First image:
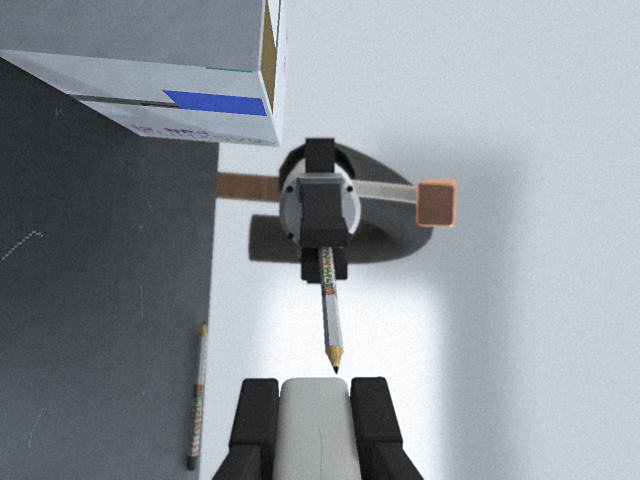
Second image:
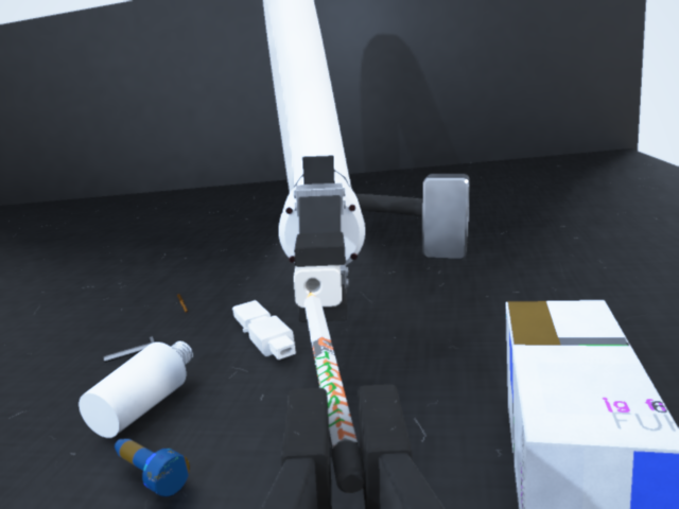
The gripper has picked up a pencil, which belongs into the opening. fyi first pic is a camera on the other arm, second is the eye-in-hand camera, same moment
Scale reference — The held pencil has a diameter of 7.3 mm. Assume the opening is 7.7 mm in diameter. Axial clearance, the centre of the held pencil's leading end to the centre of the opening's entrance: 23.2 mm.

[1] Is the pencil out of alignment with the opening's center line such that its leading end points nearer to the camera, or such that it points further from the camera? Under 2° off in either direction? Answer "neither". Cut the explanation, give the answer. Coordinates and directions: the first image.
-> Further

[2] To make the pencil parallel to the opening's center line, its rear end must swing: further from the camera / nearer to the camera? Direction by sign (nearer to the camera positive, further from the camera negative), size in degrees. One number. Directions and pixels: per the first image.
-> -6.2

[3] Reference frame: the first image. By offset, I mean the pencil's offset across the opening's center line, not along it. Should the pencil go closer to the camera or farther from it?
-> Closer

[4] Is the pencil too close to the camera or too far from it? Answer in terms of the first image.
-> Too far
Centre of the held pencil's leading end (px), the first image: (336, 374)
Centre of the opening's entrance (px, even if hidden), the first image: (319, 416)
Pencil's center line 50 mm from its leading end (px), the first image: (329, 300)
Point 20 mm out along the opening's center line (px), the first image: (318, 378)
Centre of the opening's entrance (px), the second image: (313, 286)
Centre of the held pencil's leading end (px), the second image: (310, 292)
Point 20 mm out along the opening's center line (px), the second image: (312, 302)
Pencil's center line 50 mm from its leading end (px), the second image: (322, 346)
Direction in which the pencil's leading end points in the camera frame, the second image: [-0.14, -0.31, 0.94]
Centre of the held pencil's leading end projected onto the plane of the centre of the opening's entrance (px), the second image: (311, 274)
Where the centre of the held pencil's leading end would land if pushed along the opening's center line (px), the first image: (341, 417)

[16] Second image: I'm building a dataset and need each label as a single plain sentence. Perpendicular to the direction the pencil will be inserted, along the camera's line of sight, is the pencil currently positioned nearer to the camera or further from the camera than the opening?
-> It is positioned nearer to the camera.

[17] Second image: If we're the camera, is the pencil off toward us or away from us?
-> toward us
